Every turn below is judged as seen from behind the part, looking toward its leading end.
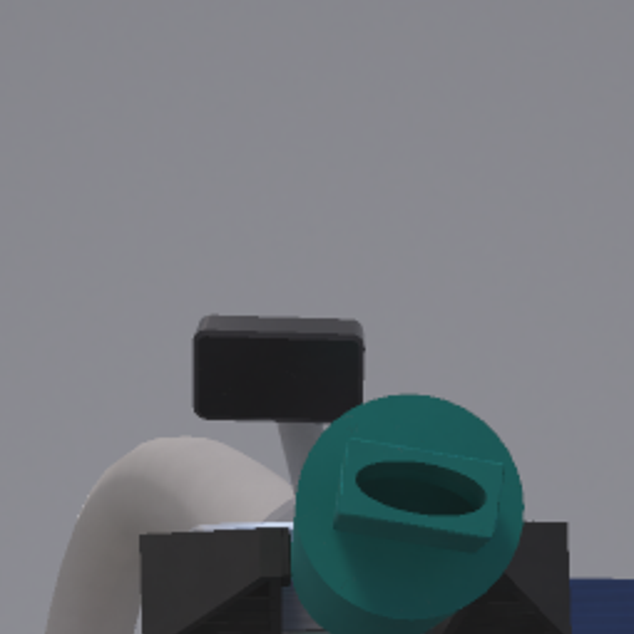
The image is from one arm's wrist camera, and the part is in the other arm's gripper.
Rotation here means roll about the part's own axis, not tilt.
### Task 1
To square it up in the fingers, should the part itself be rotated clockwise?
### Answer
yes
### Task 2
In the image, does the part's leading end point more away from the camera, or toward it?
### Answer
toward
